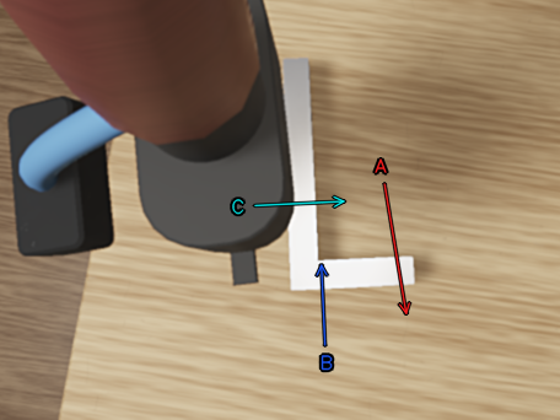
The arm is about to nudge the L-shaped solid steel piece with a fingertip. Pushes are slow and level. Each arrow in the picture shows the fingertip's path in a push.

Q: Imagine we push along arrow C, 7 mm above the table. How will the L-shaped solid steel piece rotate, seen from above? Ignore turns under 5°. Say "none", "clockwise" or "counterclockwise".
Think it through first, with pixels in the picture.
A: The push goes from (254, 205) to (343, 201).
In the picture, it goes mostly right.
The center of mass is at (319, 201).
The push's line passes through the center of mass.
Pushing right, through the center of mass, slides it with almost no turn.
Answer: none
